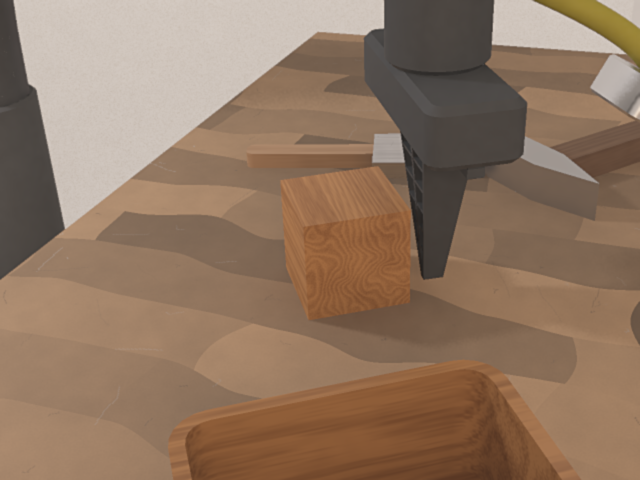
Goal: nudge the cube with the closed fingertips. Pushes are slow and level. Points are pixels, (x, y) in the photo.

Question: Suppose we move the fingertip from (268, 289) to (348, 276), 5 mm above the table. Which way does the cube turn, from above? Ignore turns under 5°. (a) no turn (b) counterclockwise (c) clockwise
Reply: a
